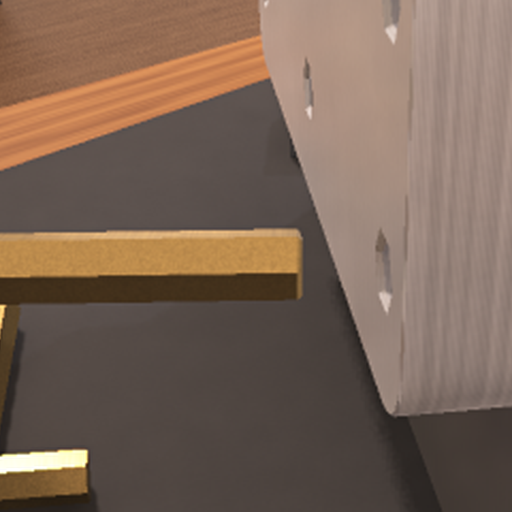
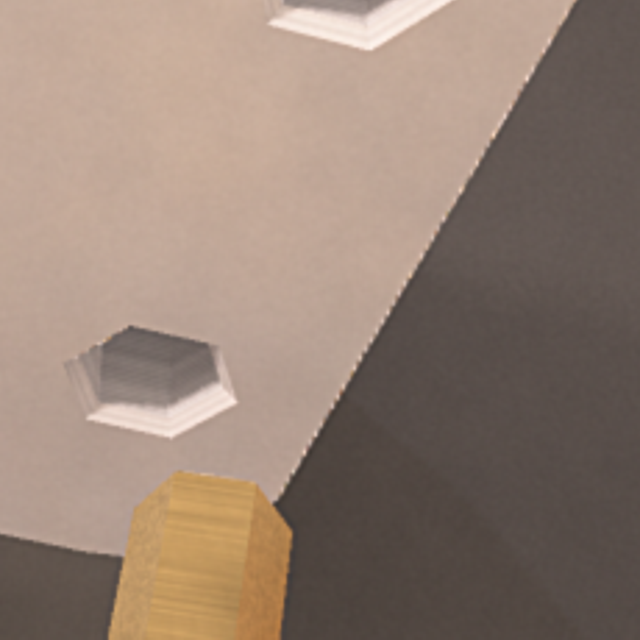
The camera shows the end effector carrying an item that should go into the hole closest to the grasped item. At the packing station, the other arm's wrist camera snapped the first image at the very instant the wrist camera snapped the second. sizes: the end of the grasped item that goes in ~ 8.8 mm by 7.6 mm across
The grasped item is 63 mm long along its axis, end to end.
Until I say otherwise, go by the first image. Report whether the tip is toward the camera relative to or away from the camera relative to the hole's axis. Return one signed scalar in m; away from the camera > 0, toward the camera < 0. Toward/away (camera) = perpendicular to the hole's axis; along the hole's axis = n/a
-0.004
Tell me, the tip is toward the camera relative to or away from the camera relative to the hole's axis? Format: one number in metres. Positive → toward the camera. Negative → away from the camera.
0.004
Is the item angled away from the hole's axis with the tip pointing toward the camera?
Yes
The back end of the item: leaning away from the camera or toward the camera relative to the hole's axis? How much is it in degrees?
Away, 6°
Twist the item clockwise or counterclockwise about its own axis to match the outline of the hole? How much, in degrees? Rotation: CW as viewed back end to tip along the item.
Clockwise, 16°
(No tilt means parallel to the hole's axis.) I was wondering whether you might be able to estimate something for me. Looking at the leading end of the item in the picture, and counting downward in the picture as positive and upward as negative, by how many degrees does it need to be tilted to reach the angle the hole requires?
-3°
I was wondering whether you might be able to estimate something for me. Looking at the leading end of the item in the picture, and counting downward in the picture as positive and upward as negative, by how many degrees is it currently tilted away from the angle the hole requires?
+3°
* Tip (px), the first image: [301, 264]
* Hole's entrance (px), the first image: [383, 270]
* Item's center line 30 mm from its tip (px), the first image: [46, 268]
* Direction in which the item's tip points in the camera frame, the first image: [1.00, -0.02, 0.03]
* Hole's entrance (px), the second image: [150, 383]
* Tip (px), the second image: [213, 512]
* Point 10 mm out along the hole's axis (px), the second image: [143, 526]
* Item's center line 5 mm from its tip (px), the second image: [201, 589]
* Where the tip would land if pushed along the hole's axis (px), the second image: [217, 360]
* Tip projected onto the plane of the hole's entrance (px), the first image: [389, 257]
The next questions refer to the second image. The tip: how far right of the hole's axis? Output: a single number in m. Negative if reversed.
0.004
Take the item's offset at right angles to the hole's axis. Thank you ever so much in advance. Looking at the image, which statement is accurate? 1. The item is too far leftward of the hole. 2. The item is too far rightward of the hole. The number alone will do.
2
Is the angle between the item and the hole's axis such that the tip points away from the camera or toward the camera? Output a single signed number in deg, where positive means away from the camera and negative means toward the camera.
2
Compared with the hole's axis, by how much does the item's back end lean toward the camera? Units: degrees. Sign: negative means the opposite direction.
2
